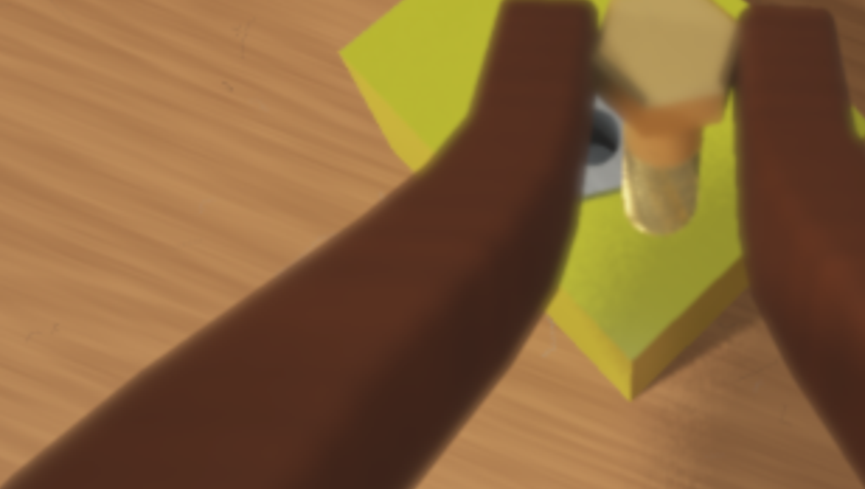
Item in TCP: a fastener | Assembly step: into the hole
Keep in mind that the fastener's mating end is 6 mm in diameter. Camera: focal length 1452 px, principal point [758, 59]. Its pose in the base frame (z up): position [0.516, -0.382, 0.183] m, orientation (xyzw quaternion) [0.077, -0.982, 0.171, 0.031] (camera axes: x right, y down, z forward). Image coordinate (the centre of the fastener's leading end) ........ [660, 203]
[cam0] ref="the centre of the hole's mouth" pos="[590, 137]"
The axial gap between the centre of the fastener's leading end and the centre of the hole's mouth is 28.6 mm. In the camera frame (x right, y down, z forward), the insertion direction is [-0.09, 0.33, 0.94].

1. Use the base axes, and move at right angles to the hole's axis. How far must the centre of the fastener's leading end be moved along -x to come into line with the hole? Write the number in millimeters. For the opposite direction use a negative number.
-8.6

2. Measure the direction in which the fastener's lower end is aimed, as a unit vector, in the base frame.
[-0.04, 0.23, -0.97]

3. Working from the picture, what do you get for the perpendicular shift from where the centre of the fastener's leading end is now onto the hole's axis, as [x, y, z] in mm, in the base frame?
[8.6, -12.7, 0.0]

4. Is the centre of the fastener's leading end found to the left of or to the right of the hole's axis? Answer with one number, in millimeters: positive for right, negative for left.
6.7

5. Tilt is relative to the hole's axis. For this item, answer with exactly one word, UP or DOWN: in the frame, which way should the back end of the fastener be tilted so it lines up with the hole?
DOWN

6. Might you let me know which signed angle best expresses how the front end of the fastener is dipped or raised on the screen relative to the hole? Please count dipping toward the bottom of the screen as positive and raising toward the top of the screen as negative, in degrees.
+14°

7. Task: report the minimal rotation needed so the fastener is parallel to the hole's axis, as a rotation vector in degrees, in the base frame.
[-13, -2, 0]

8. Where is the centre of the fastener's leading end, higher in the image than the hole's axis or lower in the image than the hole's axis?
lower

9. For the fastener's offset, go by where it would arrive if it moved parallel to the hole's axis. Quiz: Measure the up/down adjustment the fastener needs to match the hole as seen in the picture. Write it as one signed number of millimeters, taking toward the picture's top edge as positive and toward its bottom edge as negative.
+13.8 mm
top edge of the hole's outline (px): [591, 107]
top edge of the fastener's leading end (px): [660, 171]
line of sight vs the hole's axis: 16°
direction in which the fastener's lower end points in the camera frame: [-0.08, 0.54, 0.84]
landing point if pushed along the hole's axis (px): [653, 272]
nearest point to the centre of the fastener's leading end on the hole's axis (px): [583, 40]
